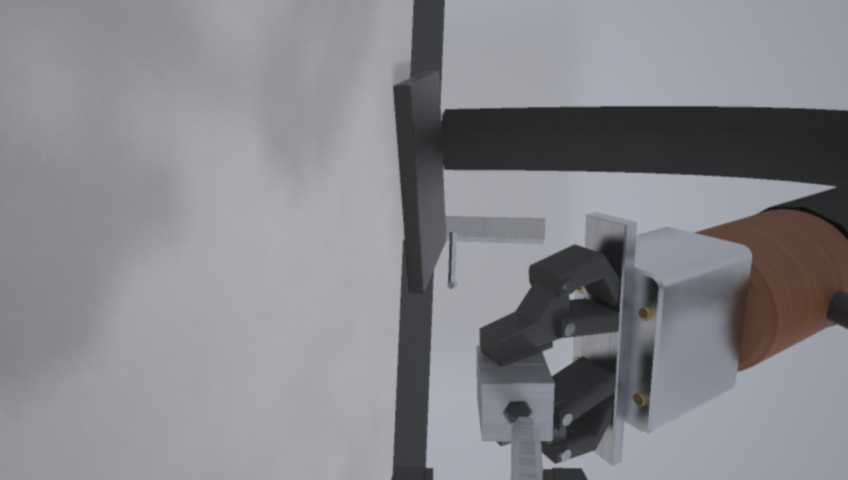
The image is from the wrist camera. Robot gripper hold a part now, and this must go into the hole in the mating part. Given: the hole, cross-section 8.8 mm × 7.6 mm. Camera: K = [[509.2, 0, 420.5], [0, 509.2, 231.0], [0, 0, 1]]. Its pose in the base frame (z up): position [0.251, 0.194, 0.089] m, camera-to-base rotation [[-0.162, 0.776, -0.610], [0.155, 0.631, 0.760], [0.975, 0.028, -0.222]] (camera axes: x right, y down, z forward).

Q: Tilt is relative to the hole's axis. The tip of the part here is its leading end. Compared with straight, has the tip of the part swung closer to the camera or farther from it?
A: farther
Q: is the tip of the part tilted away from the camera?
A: yes
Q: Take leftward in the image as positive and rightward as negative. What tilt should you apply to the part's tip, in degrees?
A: 7°
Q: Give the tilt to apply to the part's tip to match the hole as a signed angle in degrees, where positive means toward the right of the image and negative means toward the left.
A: -7°
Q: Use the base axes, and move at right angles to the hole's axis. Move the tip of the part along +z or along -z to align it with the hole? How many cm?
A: 0.18 cm -z
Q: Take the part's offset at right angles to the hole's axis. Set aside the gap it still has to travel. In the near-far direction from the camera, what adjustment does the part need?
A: Move it nearer the camera.
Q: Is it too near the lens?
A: No
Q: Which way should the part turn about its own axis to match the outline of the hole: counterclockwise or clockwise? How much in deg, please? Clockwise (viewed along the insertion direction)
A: 1° counterclockwise
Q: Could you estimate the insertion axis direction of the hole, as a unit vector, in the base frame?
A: [-0.80, 0.57, -0.18]
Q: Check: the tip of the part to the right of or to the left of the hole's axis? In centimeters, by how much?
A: 0.14 cm right
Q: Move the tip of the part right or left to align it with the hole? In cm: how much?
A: 0.14 cm left
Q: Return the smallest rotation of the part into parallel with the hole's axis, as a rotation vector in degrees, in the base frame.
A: [-5, -6, 5]
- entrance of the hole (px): (517, 413)
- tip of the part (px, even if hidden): (525, 427)
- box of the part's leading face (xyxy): [514, 417, 537, 437]
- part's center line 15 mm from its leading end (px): (526, 458)
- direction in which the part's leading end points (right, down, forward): [0.18, -0.18, 0.97]
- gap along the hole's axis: 0.42 cm
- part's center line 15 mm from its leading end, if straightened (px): (534, 463)
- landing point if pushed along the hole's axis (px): (523, 418)
